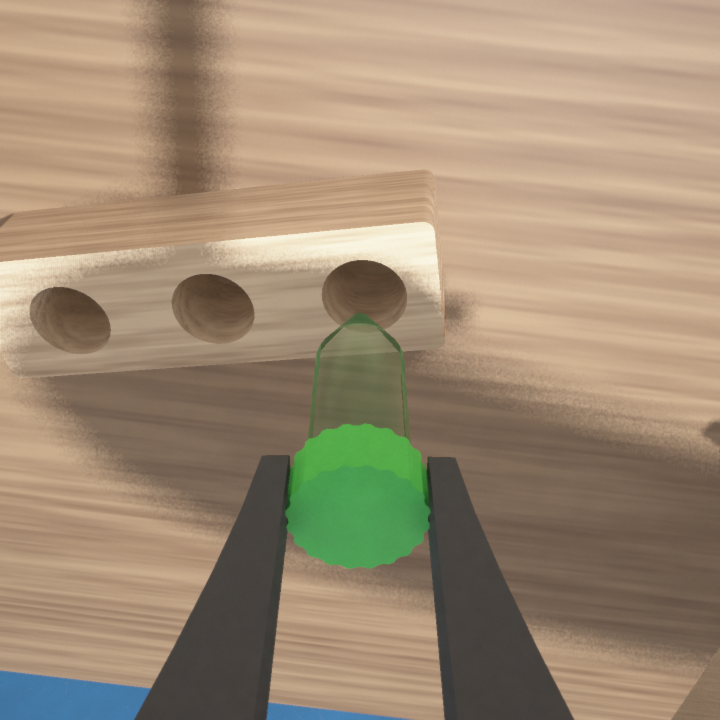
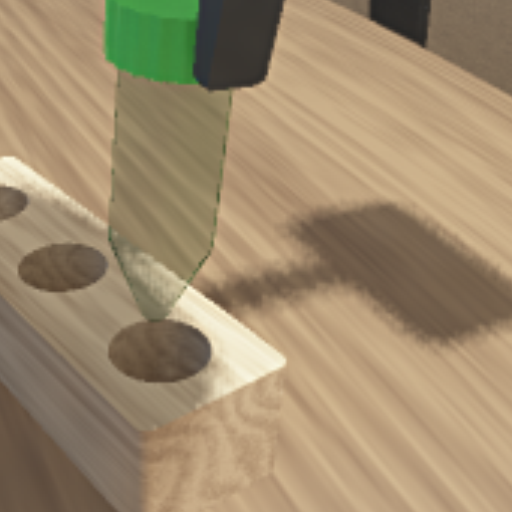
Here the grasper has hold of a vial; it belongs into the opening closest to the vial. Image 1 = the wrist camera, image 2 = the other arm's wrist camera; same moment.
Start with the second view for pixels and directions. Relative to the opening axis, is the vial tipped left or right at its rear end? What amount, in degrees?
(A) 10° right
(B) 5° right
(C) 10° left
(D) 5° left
B
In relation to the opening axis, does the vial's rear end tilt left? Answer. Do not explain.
no
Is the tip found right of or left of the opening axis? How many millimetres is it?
1 mm left
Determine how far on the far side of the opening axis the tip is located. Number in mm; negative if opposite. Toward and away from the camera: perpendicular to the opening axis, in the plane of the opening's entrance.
0
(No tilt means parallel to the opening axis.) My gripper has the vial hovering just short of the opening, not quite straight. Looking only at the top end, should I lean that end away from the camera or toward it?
Away from the camera.
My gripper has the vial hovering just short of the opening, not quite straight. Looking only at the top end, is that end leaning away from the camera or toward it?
Toward the camera.
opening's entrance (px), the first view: [364, 297]
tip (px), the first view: [360, 321]
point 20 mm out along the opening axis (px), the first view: [358, 336]
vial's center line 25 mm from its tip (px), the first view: [359, 371]
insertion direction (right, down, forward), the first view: [0.07, -0.60, 0.80]
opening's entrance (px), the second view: [160, 349]
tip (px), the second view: [154, 314]
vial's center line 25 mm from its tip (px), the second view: [162, 225]
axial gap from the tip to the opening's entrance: 11 mm
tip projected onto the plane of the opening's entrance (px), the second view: [154, 350]
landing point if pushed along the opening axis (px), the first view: [363, 301]
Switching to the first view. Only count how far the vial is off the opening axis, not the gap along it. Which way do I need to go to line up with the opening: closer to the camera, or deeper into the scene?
Closer to the camera.
